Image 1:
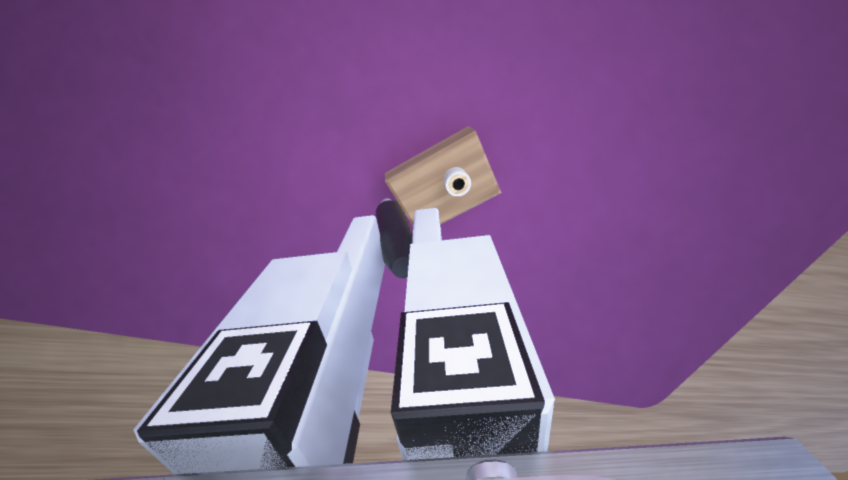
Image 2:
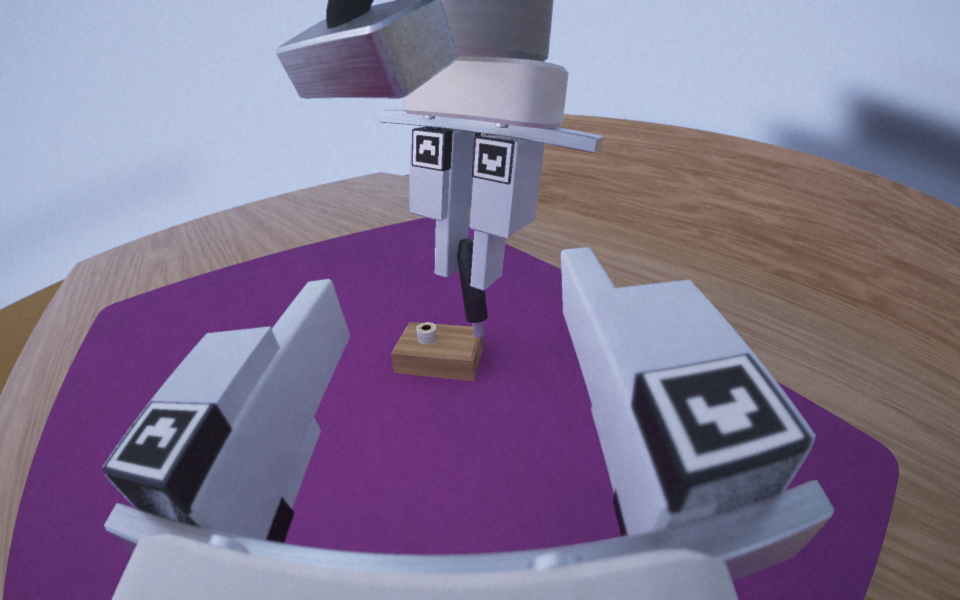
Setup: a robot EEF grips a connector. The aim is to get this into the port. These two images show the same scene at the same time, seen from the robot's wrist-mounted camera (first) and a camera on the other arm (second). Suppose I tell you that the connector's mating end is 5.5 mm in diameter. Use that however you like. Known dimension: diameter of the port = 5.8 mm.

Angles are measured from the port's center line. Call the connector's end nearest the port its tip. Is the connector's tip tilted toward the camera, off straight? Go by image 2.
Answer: Yes.

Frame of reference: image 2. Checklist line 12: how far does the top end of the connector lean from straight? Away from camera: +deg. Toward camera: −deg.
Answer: 4°

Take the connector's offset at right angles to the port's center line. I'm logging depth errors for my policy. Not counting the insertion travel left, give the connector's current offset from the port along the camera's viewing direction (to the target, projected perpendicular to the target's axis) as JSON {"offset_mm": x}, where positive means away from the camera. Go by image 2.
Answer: {"offset_mm": -17}

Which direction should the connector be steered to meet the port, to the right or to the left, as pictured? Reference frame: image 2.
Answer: It should be steered to the left.

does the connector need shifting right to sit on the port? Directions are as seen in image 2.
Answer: no

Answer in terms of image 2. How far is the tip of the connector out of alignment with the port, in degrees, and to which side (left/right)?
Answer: 5 degrees, right

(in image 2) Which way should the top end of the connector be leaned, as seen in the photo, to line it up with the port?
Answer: Right
